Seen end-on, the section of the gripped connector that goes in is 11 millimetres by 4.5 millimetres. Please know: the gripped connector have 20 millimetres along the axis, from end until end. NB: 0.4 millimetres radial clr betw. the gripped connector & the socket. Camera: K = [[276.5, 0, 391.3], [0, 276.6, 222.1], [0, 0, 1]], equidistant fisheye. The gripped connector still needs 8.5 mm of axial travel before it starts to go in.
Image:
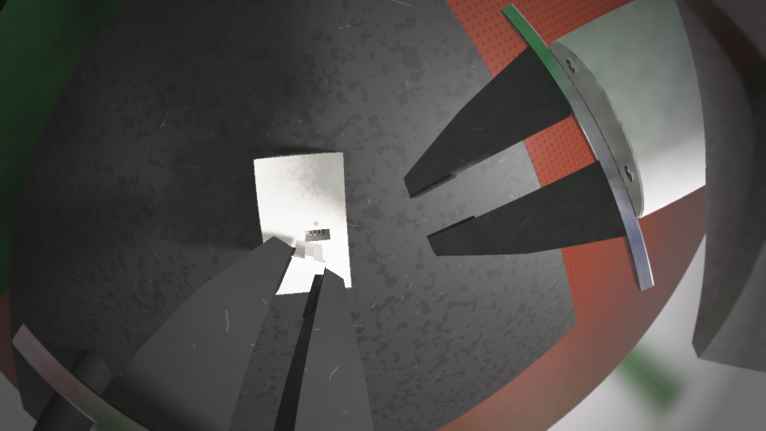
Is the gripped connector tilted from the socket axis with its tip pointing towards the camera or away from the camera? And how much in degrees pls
0°
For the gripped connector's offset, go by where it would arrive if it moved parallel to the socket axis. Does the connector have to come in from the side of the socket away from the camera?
Yes
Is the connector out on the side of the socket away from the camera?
Yes
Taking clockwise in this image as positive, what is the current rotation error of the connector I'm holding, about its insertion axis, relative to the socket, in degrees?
+17°
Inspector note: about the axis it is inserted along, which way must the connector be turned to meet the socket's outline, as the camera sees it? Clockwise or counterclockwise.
counterclockwise
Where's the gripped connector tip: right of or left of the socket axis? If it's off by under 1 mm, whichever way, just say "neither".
Left
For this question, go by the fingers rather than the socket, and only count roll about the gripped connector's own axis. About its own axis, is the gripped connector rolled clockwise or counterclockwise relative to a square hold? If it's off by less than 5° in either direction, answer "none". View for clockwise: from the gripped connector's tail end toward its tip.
Counterclockwise
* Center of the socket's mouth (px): (317, 235)
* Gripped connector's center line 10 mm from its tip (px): (307, 255)
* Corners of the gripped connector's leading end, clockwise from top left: (296, 239), (321, 244), (319, 254), (294, 249)
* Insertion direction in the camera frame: [-0.26, -0.26, 0.93]
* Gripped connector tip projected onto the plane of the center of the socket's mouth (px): (308, 240)
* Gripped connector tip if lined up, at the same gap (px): (317, 241)
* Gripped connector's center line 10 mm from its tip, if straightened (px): (307, 255)
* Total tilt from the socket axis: 0°
